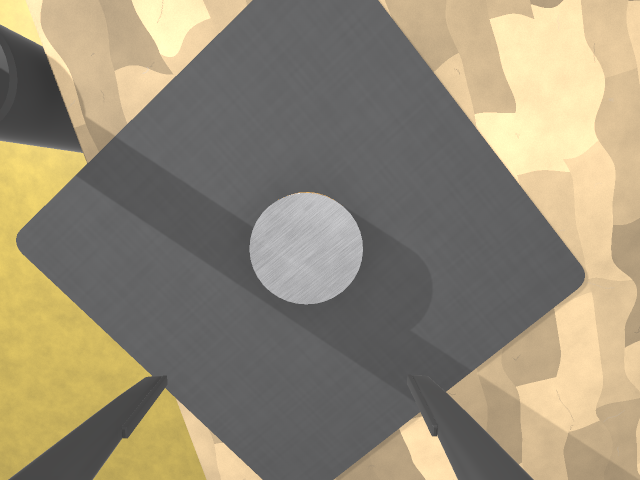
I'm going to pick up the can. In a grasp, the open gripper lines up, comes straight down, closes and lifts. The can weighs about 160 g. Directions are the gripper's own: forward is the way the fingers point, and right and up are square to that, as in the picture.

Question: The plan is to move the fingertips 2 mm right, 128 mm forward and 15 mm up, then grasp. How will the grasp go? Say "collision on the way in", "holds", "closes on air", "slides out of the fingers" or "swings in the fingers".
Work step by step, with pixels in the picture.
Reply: Open fingertips: (242, 266) and (364, 266)
Their height above the table: 29 mm
Way in: clear.
The fingers overlap it by 6 mm from their tips.
Width at the pads: 80 mm
Once gripped, the pads press on it about 15° from head-on.
Weight: about 160 g
Center of mass: (306, 246), 14 mm horizontally from the middle of where it's gripped
The pads can hold that.
Answer: holds

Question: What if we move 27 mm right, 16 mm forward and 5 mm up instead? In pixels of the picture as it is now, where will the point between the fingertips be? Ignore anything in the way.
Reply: (351, 347)

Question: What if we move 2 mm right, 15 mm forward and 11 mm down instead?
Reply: (296, 381)
